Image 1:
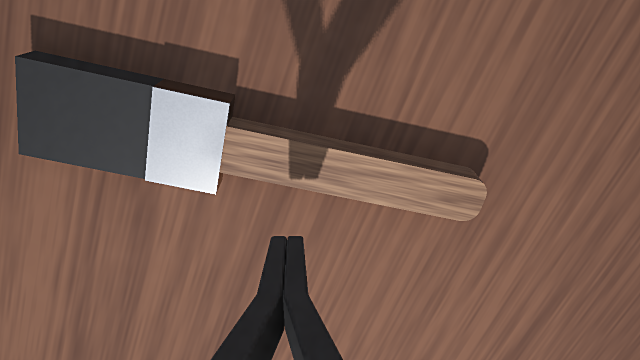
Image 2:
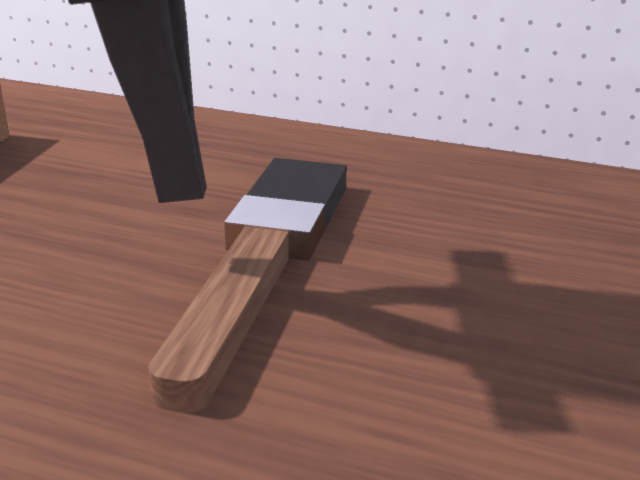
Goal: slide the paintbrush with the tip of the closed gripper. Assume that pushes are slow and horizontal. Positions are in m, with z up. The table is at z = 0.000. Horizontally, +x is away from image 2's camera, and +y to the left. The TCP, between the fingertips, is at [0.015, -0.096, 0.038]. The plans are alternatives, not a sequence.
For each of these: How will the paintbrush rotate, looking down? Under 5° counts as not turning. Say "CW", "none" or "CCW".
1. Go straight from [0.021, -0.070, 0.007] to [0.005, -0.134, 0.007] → CCW
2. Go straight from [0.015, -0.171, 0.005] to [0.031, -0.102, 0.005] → CW
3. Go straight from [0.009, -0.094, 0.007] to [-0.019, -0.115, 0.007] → CCW
